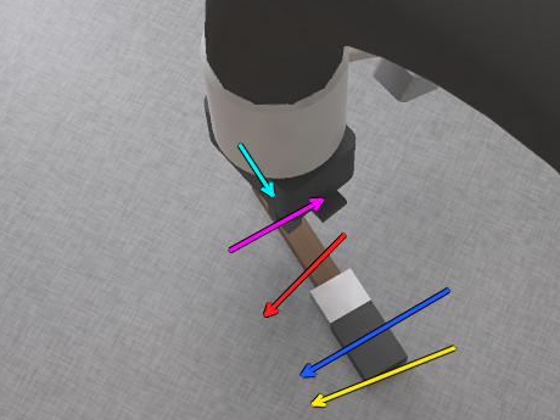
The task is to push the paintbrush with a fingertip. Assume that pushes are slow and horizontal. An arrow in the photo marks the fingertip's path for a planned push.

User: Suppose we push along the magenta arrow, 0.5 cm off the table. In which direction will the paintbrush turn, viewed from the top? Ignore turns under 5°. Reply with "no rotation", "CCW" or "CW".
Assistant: CW
